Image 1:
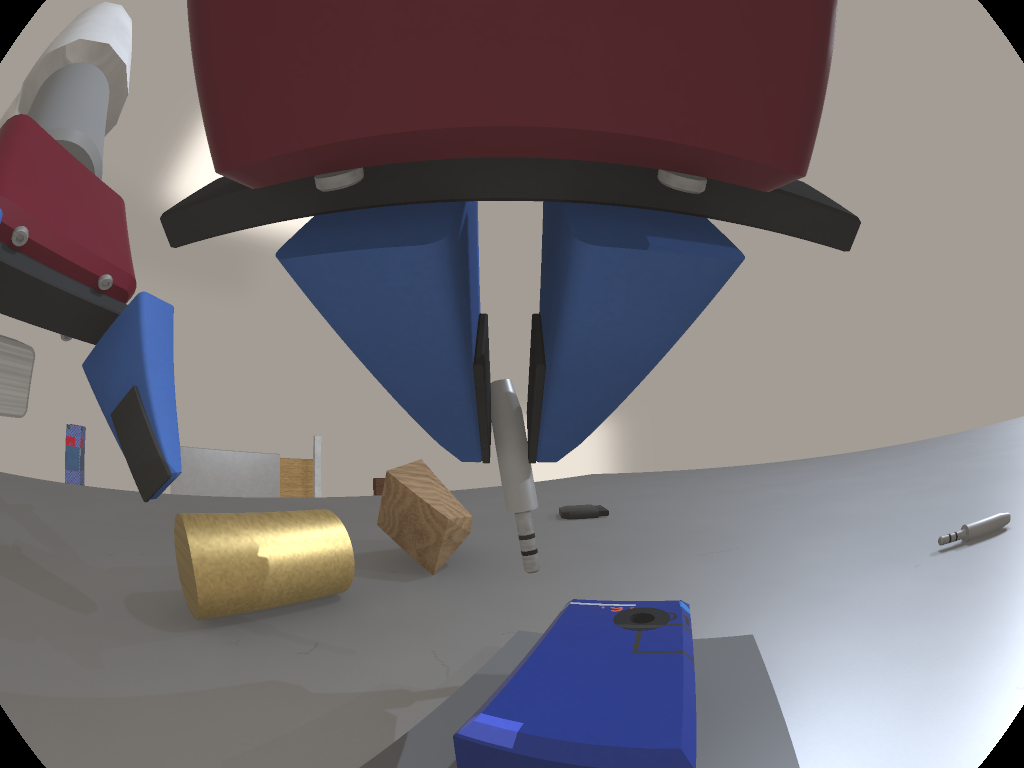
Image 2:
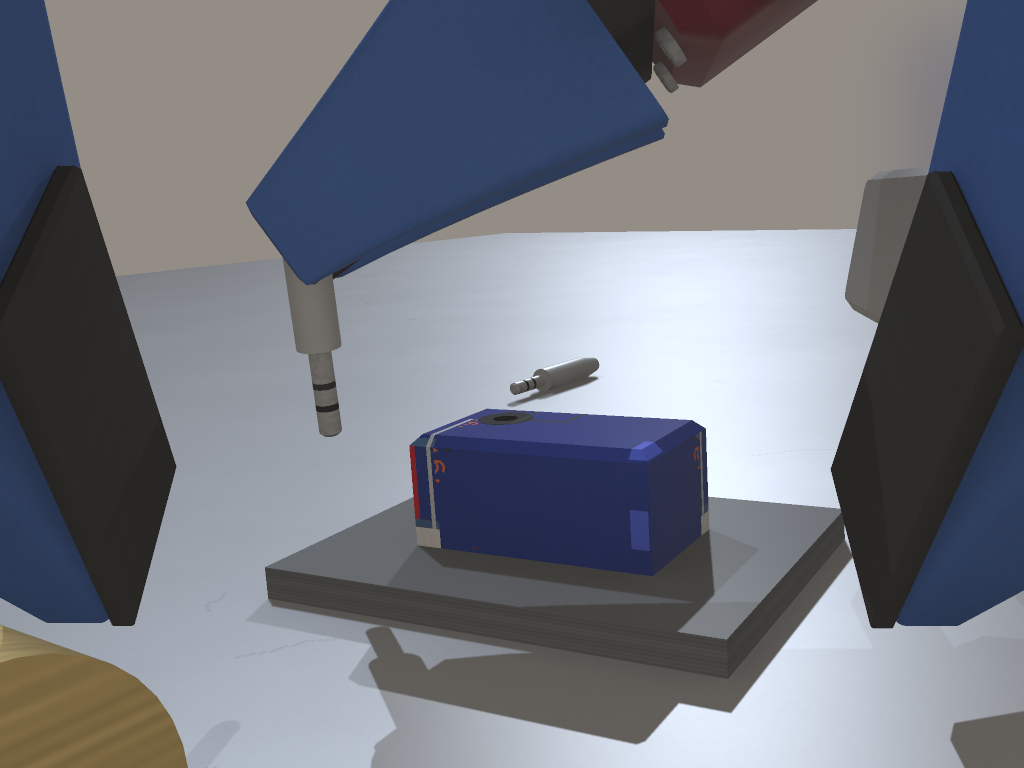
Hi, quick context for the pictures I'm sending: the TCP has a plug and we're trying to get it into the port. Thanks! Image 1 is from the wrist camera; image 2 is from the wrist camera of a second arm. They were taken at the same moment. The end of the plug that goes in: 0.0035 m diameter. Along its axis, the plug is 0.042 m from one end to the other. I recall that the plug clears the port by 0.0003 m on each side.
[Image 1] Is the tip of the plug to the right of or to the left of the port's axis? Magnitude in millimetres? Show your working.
Tip at (532, 571), port at (641, 618)
Gap along the axis ≈ 2.0 mm
Pushed straight in, it lands at (532, 579)
Its miss has a component of 107.7 px to the left
Scale that way ≈ 5.42 px/mm
Offset = 107.7 / 5.42 = 19.9 mm
Answer: Left, 19.9 mm
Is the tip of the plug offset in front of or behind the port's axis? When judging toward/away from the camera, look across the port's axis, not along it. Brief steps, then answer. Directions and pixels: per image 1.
Image 1: tip at (532, 571), port at (641, 618)
Image 2: tip at (331, 434), port at (505, 418)
Let g be the gap along the axis, d the offset away from image 1's camera, and s the offset to the right in image 1
s ≈ -19.9 mm
In image 1 it looks 9.5 mm out along the axis: 0.91 g + 0.42 d + 0.07 s = 9.5
In image 2 it looks -27.0 mm across the axis (right is positive): -0.95 d + 0.31 s = -27.0
Solving: g = 1.9 mm, d = 21.9 mm
Answer: Behind
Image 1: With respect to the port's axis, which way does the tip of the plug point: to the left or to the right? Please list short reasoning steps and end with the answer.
Tip at (532, 571)
30 mm back along its center line: (510, 435)
If it were straight, that would be at (529, 433)
The difference has a component of 18.7 px to the left
At about 4.67 px/mm, that's 18.7 / 4.67 = 4.0 mm
Its top leans asin(4.0 / 30) = 8° that way, so its tip points to the right
Answer: Right
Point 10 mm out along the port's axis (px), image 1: (643, 560)
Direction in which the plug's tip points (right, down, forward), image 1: [0.16, 0.97, -0.19]
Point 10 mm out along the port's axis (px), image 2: (501, 359)
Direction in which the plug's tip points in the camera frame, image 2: [0.08, 0.95, 0.31]
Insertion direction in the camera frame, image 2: [0.06, 0.98, 0.18]
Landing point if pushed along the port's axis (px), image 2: (332, 446)
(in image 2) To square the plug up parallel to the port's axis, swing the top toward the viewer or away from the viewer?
Away
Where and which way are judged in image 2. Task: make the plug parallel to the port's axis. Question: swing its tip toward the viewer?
Yes
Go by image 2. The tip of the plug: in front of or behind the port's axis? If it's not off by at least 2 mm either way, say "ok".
In front
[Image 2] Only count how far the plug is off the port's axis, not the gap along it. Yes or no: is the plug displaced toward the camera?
Yes
